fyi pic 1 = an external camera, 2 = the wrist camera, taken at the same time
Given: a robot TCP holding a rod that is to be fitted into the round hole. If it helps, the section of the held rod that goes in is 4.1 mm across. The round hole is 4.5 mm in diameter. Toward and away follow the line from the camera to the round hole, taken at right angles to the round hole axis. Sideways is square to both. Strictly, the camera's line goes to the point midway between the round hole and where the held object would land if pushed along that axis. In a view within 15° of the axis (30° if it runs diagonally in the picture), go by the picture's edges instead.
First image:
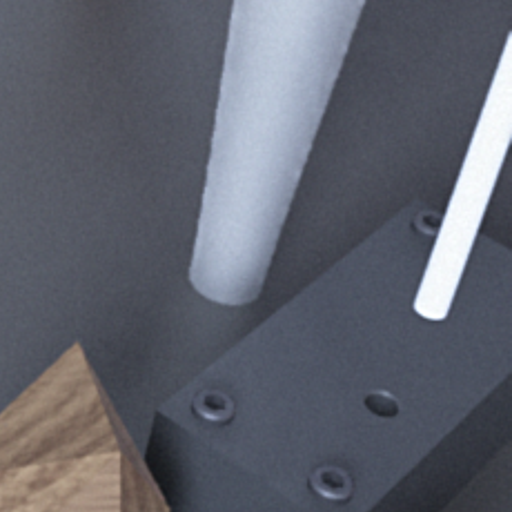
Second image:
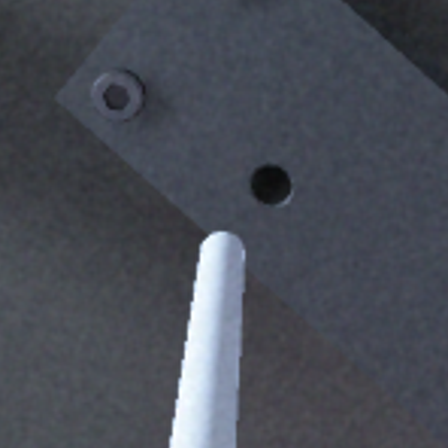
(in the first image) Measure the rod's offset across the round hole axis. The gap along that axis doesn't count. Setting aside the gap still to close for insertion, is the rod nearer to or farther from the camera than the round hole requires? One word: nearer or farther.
nearer

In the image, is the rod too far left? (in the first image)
No

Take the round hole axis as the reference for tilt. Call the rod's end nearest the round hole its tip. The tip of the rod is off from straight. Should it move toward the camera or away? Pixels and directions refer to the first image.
away

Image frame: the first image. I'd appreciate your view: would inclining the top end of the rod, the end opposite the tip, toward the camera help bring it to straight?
Yes

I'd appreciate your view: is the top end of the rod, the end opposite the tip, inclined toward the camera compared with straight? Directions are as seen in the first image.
No
